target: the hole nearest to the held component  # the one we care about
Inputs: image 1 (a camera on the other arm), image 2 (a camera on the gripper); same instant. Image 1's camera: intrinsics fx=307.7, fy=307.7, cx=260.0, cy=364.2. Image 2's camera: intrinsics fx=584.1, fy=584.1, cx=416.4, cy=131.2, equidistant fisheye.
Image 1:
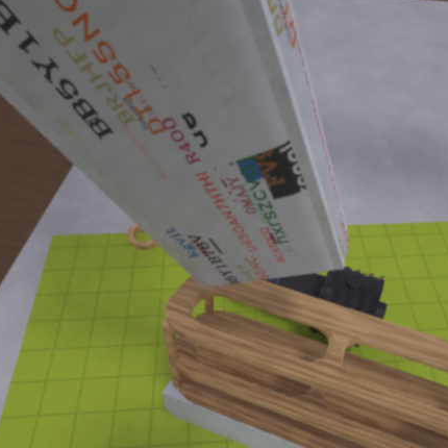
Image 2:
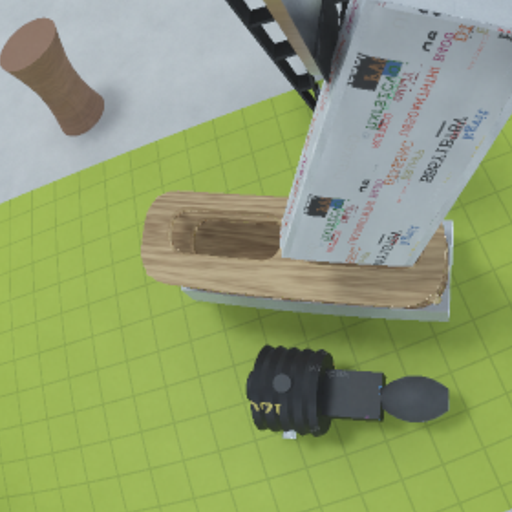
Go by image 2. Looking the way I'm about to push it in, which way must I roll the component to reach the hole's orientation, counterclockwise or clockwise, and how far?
Clockwise, 8°.
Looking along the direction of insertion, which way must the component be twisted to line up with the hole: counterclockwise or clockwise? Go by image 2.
clockwise
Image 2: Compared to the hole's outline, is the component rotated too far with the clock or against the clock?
against
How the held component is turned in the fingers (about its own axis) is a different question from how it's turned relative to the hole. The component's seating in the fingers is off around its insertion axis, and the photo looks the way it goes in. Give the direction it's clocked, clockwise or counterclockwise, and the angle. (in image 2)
counterclockwise, 13°
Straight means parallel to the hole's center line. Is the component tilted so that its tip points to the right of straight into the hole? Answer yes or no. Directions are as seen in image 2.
no
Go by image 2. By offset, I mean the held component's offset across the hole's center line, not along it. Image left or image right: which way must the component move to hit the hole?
Image left
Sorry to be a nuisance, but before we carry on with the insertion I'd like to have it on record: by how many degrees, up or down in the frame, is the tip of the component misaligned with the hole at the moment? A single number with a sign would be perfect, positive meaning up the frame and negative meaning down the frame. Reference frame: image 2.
-24°
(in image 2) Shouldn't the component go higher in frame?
Yes
